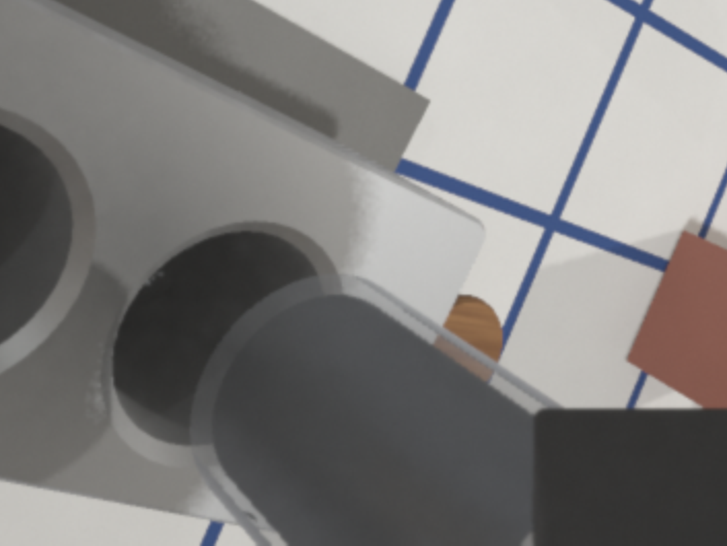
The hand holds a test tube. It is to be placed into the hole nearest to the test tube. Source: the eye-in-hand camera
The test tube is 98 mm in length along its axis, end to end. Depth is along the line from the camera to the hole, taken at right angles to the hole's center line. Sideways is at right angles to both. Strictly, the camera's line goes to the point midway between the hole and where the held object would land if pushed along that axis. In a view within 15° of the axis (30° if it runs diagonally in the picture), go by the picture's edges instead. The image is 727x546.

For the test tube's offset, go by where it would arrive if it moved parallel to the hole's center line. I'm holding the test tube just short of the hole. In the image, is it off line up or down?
up

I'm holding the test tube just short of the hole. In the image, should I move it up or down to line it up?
down

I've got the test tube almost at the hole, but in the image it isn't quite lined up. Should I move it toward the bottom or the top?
bottom
